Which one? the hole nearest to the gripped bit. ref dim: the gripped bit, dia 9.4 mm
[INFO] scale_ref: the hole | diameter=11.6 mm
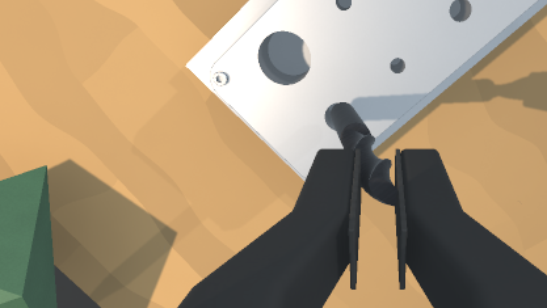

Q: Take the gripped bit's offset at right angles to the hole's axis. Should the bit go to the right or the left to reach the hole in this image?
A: The left

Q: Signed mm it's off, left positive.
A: -1.6 mm

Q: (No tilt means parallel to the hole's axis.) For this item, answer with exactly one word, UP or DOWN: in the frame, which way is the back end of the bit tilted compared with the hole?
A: UP

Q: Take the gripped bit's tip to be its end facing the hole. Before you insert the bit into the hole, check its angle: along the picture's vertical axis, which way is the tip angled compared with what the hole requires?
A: Down

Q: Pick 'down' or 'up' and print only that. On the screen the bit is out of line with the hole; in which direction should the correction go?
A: down

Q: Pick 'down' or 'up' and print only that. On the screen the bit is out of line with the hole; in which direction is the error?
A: up

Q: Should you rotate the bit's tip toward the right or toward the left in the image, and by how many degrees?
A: Toward the right, 8°

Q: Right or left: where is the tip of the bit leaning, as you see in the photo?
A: left
